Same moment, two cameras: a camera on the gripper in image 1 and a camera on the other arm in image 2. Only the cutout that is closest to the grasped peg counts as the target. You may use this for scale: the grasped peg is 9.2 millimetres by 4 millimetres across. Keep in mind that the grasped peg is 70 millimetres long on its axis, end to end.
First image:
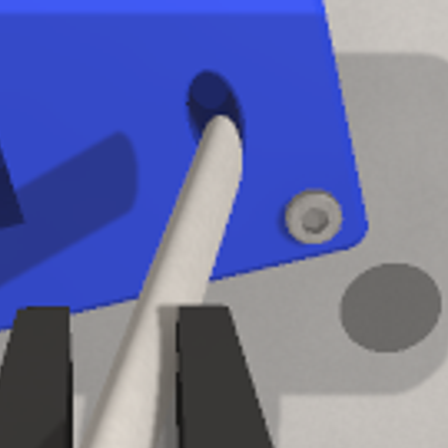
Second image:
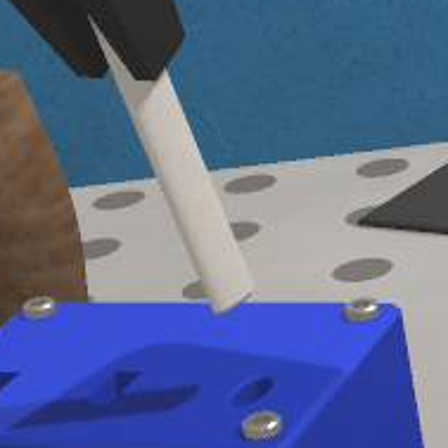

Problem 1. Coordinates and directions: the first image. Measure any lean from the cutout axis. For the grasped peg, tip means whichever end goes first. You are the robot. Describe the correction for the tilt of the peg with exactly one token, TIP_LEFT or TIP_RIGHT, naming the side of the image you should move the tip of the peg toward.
TIP_LEFT

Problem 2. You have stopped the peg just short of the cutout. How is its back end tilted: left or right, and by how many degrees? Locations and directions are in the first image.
Left, 12°

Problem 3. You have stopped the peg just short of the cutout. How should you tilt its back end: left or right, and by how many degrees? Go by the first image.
Right, 12°

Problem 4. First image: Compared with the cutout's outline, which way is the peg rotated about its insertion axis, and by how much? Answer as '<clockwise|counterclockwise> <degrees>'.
clockwise 14

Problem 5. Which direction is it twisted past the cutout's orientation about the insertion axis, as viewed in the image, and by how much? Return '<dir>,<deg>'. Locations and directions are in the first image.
clockwise,14

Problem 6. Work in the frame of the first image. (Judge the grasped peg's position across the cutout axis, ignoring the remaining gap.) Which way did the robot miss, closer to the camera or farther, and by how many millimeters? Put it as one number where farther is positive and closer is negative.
-1.2 mm
